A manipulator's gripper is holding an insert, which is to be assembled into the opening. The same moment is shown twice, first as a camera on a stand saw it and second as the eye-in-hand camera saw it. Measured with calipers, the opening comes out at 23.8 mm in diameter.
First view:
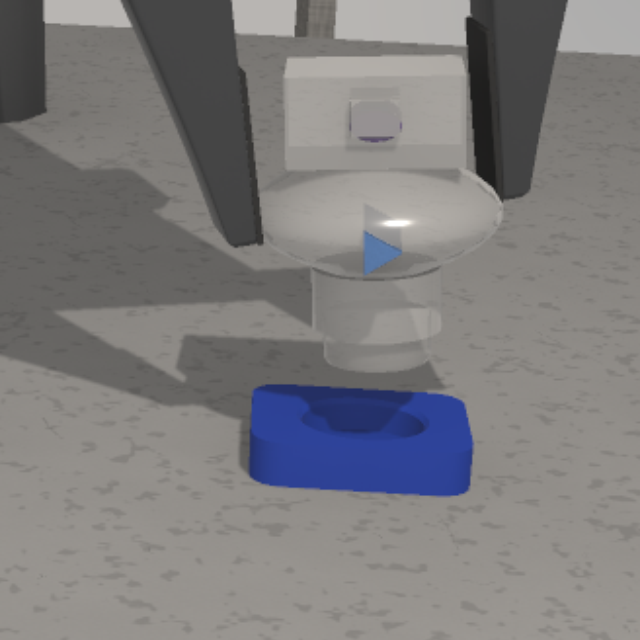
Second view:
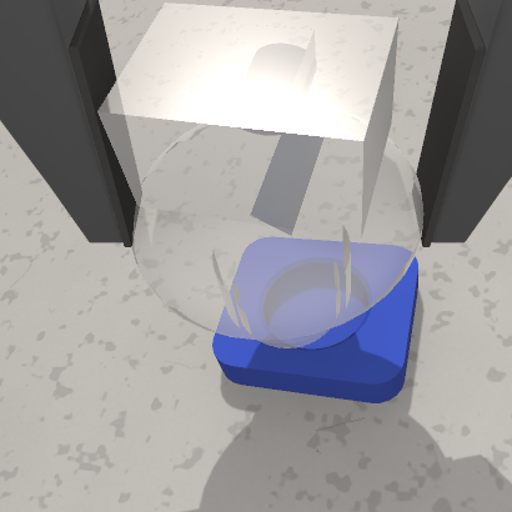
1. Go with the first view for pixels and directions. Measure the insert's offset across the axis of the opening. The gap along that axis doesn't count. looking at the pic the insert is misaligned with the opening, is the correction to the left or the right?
to the left
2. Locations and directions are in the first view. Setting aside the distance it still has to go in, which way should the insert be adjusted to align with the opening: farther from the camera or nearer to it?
Nearer
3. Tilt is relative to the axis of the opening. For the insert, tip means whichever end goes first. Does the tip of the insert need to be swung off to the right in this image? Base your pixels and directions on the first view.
No.
